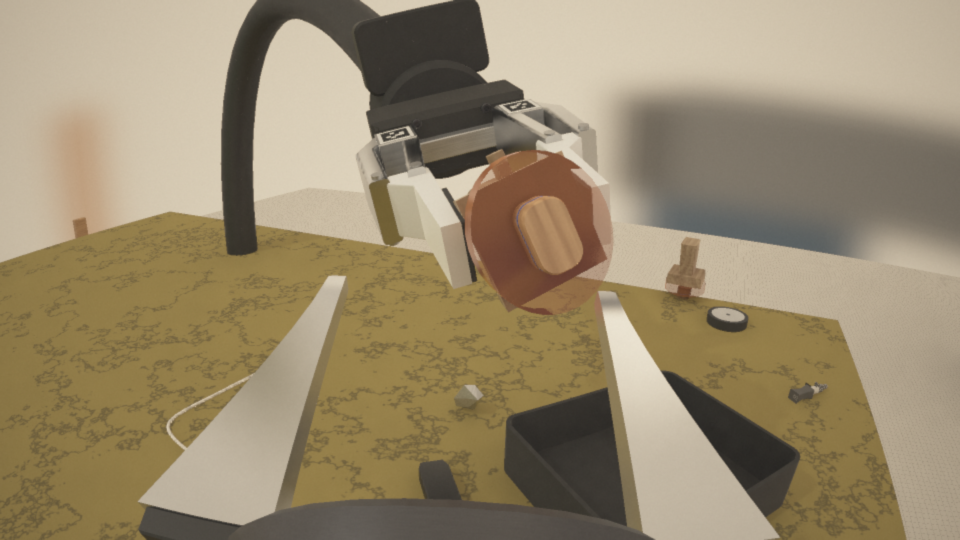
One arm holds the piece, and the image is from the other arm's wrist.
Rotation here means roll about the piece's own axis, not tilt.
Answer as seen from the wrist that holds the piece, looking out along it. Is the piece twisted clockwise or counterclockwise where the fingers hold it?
clockwise

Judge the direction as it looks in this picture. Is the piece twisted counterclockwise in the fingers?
yes

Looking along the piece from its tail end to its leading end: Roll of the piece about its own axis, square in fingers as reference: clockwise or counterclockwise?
clockwise

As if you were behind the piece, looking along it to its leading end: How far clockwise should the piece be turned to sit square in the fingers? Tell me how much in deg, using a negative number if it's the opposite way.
-11
